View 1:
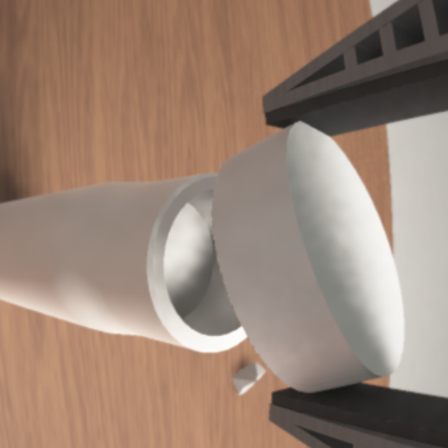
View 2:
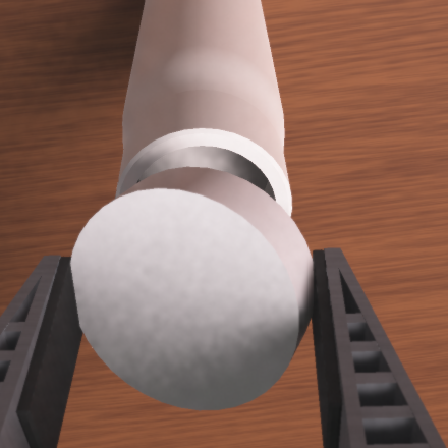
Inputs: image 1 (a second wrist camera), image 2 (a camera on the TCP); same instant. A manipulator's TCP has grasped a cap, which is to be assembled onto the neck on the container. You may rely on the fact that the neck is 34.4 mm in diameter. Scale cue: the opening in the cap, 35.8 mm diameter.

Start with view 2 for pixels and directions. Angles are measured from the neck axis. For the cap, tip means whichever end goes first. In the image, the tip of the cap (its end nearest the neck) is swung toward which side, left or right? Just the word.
right
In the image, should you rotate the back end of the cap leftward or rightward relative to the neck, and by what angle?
Rightward, 21°
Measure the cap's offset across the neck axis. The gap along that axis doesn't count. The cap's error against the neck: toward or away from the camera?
Away
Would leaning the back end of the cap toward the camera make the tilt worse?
Yes
